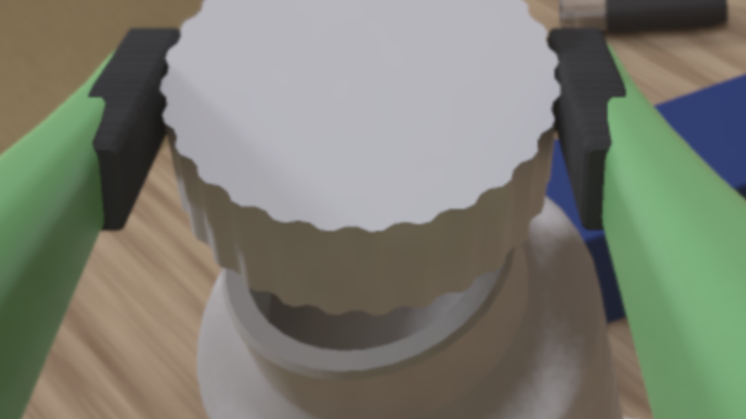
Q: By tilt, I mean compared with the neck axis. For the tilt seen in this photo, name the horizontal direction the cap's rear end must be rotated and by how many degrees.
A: Left, 11.3°
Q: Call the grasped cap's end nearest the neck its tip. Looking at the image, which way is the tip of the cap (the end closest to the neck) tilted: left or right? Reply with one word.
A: left
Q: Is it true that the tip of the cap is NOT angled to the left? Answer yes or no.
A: no
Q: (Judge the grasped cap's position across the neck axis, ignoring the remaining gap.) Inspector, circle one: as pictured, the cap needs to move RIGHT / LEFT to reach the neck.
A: Left
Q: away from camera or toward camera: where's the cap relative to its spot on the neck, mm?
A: away from camera, 1.1 mm
